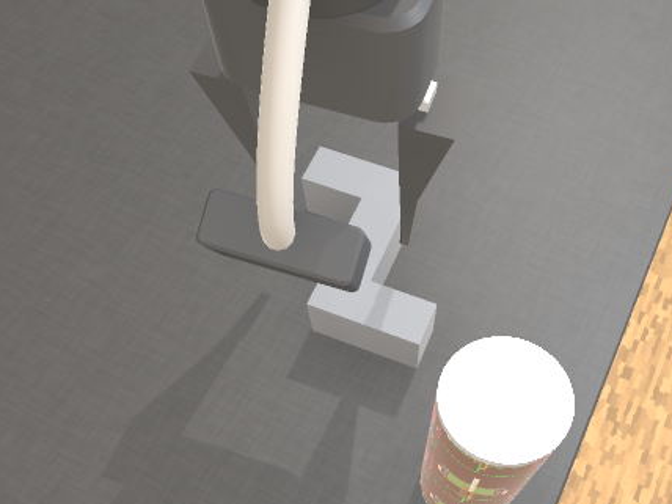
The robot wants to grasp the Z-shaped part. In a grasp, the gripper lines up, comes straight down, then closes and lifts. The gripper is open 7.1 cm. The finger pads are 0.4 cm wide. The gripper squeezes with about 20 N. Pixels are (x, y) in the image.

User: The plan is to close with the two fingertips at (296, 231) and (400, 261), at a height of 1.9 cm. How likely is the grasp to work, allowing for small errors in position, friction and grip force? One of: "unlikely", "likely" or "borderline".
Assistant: likely
